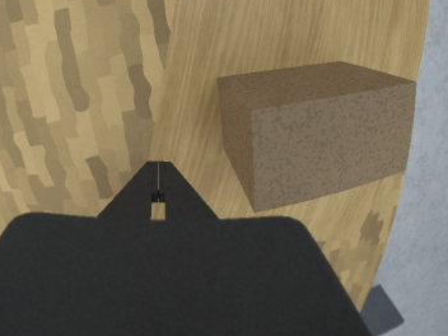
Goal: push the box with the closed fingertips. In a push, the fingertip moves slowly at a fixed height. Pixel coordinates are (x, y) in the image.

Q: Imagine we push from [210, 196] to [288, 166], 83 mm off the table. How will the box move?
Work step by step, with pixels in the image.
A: In the image, it goes mostly right.
The center of mass is at [310, 121]. Projected to the push's height, it's at [340, 142].
The push's line passes through the center of mass.
Pushing right, through the center of mass, slides it with almost no turn.
Answer: It slides along with almost no turn.
